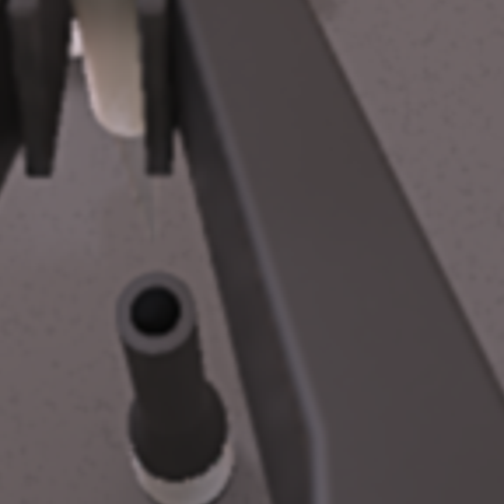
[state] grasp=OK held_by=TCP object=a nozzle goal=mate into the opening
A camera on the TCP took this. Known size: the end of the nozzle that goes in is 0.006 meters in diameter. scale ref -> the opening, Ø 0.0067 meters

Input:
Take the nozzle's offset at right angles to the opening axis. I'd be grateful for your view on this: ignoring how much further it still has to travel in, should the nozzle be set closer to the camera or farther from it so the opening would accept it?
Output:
closer
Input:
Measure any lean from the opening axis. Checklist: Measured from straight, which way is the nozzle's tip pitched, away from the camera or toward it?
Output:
The tip is pitched 2° toward the camera.
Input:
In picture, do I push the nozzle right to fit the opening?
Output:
No
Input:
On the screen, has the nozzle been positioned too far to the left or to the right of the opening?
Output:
It has been positioned too far to the right.
